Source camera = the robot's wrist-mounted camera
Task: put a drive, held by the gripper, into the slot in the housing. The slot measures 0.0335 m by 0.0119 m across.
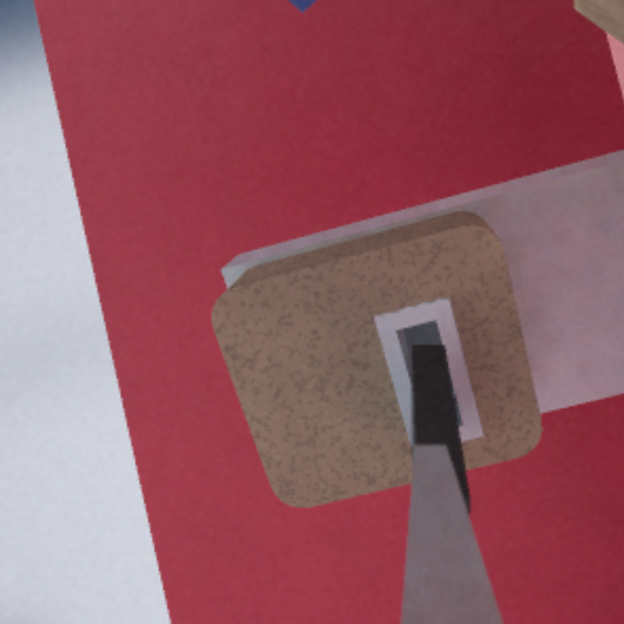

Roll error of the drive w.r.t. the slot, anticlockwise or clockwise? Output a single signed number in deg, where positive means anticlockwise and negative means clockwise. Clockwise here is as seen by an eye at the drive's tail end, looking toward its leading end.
-15
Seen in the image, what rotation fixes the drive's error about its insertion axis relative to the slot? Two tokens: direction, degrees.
anticlockwise 15
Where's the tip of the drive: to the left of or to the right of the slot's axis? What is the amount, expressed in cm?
Left, 0.11 cm
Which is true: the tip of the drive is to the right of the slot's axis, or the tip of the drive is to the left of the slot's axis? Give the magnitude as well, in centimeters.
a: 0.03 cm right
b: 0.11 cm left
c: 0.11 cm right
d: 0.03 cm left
b
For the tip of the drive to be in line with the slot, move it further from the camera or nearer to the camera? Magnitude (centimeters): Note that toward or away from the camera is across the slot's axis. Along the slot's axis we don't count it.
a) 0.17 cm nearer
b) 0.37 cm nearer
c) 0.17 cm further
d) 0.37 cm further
b
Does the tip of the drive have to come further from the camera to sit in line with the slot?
No
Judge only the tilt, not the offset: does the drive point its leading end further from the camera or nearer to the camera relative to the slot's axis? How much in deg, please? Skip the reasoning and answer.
Nearer, 1 deg
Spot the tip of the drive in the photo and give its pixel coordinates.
(427, 395)
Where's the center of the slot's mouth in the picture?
(430, 378)
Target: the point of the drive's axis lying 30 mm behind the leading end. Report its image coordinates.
(431, 438)
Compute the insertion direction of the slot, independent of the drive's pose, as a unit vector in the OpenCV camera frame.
[0.00, -0.36, 0.93]
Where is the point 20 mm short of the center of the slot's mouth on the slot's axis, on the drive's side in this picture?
(432, 402)
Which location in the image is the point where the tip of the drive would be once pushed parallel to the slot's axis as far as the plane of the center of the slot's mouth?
(427, 390)
